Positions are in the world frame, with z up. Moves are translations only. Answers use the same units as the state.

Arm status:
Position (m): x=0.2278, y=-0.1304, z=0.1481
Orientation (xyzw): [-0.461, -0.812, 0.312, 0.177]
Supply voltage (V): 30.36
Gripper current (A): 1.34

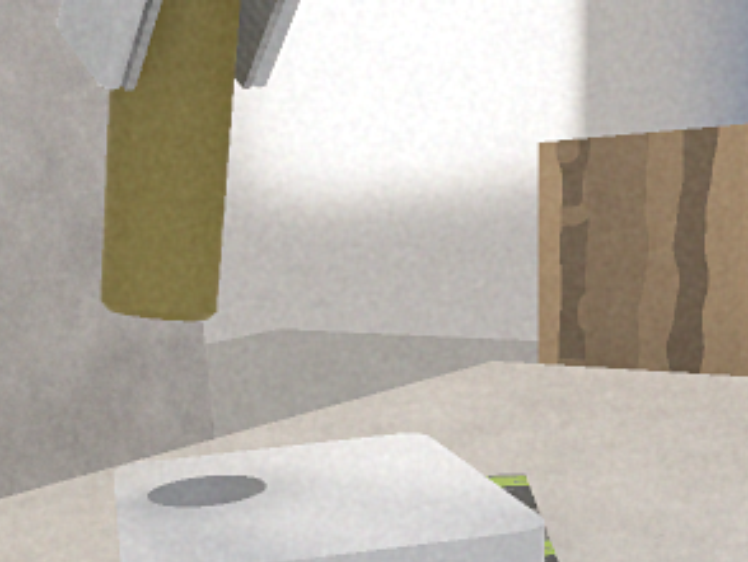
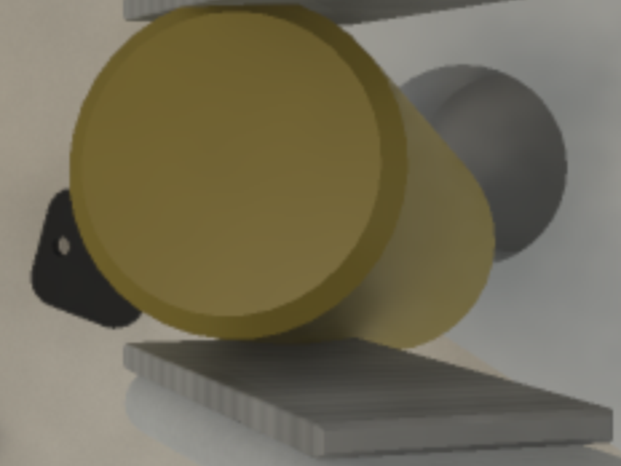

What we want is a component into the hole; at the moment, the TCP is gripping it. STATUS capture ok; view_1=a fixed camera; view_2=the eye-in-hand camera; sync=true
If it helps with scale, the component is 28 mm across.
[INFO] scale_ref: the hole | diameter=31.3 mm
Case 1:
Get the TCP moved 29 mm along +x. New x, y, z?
x=0.2568, y=-0.1304, z=0.1481
